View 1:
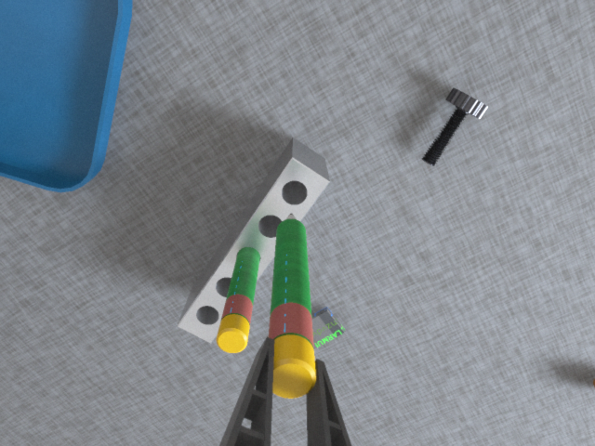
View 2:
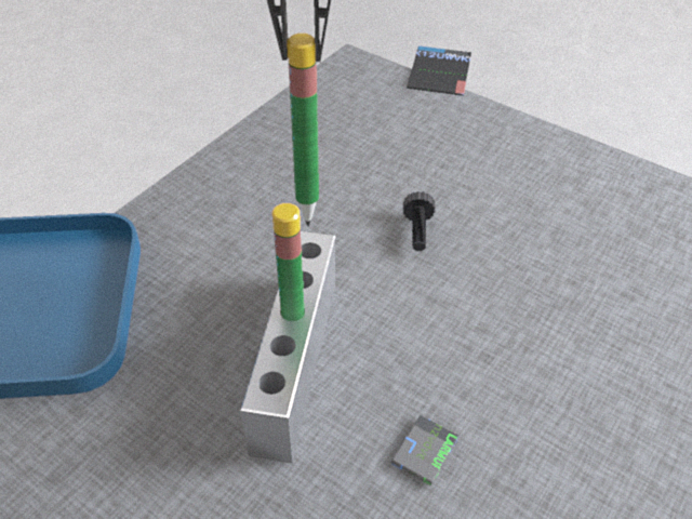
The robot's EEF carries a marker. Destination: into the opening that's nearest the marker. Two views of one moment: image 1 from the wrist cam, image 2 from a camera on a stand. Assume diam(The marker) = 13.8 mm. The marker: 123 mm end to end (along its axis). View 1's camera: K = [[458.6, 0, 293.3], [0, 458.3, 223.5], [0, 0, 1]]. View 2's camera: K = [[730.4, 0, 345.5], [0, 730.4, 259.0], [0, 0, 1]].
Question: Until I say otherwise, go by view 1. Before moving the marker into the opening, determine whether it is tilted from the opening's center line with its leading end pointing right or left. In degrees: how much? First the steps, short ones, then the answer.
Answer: Leading end at (291, 214)
50 mm back along its center line: (291, 258)
If it were straight, that would be at (290, 259)
The difference has a component of 0.7 px right
At about 2.4 px/mm, that's 0.7 / 2.4 = 0.3 mm
Its back end leans asin(0.3 / 50) = 0° that way
Final answer: 0°
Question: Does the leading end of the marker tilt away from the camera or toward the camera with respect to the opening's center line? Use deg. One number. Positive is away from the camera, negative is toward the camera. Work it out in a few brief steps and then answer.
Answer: Leading end at (291, 214)
50 mm back along its center line: (291, 258)
If it were straight, that would be at (290, 259)
The difference has a component of 1.3 px toward the camera
At about 2.13 px/mm, that's 1.3 / 2.13 = 0.6 mm
Its back end leans asin(0.6 / 50) = 1° that way, so its leading end points away from the camera
Final answer: 1
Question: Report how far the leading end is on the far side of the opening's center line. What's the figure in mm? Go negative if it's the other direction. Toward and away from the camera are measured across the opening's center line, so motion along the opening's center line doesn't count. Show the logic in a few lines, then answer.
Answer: View 1: leading end at (291, 214), opening at (294, 193)
View 2: leading end at (308, 225), opening at (310, 250)
Let g be the gap along the axis, d the offset away from view 1's camera, and s the offset to the right in view 1
s ≈ -1.6 mm
In view 1 it looks 11.0 mm out along the axis: 0.34 g + 0.94 d + 0.01 s = 11.0
In view 2 it looks 15.0 mm out along the axis: 0.69 g - 0.68 d + 0.24 s = 15.0
Solving: g = 25.0 mm, d = 2.7 mm
Final answer: 2.7
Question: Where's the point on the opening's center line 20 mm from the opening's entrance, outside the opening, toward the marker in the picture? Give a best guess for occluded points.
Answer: (294, 205)
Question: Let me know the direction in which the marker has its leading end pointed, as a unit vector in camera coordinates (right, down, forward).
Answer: [0.00, -0.39, 0.92]
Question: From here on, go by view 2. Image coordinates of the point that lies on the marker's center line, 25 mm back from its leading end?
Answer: (307, 193)
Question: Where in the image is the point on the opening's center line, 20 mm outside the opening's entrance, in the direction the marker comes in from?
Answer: (309, 227)
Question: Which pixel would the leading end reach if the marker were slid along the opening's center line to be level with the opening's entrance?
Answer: (309, 254)
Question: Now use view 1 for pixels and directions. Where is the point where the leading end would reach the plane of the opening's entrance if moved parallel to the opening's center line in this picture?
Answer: (291, 197)
